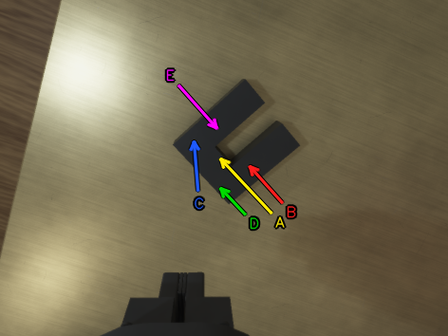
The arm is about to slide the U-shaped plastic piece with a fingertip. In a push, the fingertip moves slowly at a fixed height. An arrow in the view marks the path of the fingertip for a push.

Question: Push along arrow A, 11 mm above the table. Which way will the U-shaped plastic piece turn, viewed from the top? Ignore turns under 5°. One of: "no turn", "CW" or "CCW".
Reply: CW
